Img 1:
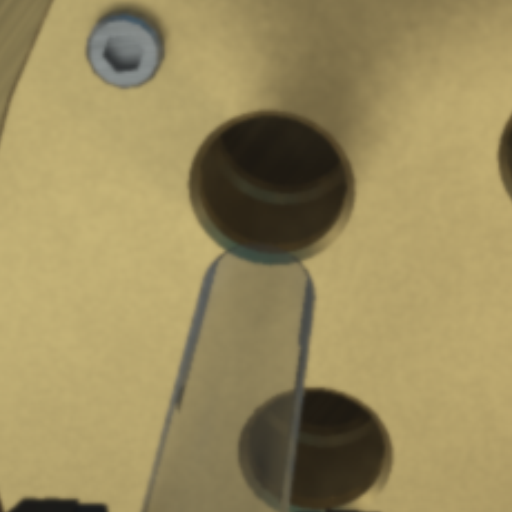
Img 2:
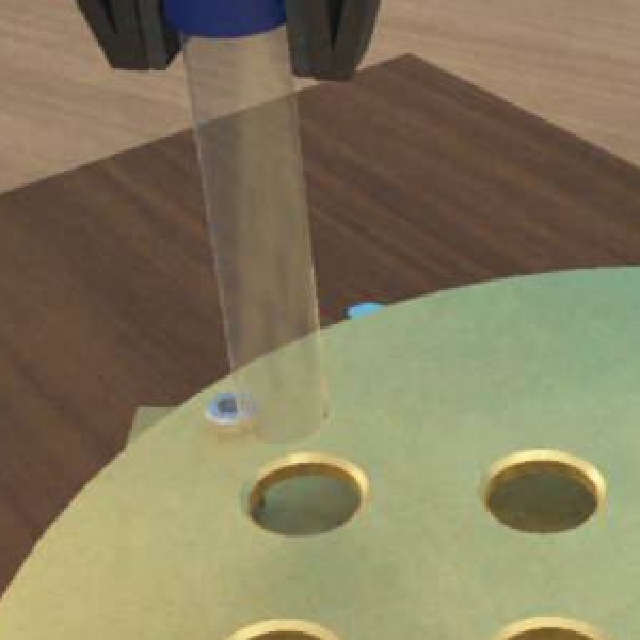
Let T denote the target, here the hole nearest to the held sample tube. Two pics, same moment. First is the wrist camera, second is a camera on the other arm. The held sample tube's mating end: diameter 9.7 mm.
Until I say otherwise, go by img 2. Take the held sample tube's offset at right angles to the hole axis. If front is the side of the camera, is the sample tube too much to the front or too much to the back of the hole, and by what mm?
Too much to the front, 3.4 mm.

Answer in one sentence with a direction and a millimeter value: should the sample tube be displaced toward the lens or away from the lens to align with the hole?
It should be displaced 3.4 mm away from the lens.

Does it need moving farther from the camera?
Yes.

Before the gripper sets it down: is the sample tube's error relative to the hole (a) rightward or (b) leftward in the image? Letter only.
b

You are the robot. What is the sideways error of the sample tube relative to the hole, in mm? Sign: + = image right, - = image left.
-1.2 mm

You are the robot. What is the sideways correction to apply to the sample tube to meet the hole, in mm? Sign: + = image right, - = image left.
+1.2 mm
